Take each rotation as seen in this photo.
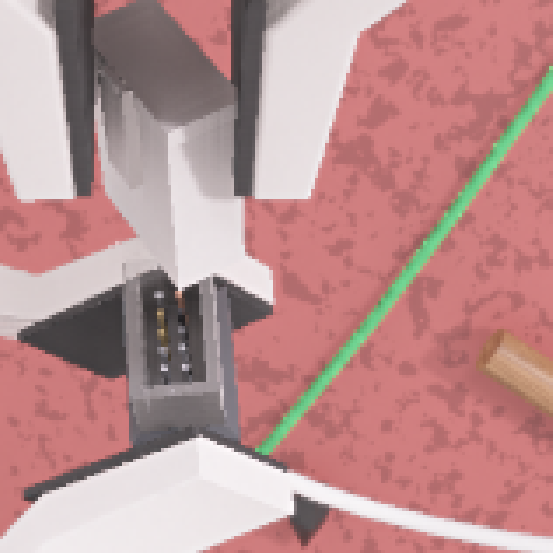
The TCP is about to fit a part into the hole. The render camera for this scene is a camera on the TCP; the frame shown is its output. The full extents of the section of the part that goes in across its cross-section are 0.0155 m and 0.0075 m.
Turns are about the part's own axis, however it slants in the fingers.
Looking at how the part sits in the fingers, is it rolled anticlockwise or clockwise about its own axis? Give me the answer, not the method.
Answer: Anticlockwise
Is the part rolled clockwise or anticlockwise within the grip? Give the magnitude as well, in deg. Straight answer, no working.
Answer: Anticlockwise, 30°
